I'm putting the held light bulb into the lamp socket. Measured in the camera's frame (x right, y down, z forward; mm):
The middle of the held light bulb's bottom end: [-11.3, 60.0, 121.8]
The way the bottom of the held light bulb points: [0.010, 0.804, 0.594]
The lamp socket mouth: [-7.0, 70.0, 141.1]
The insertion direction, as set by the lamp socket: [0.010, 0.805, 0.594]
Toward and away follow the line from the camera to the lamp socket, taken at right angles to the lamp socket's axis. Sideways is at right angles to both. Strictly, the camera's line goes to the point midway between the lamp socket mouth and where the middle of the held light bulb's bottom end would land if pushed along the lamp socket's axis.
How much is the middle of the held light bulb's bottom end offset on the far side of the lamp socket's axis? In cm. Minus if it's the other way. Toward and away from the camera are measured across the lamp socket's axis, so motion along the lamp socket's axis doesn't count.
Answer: -0.88
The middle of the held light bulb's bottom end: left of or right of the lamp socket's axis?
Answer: left
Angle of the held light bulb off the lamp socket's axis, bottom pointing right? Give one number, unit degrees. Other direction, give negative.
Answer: 0
